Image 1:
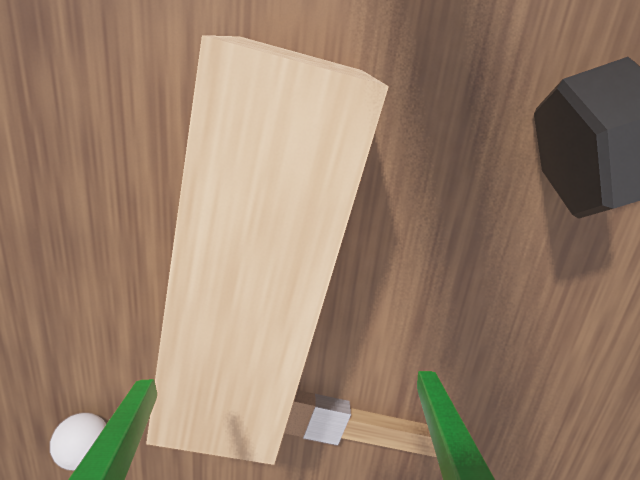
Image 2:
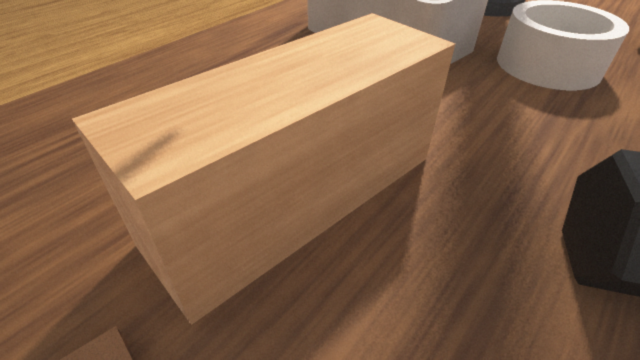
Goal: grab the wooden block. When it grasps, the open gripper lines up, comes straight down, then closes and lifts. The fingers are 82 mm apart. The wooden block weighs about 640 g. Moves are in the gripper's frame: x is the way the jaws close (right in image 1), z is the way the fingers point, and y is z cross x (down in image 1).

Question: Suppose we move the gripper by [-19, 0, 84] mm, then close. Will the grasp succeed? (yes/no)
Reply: yes
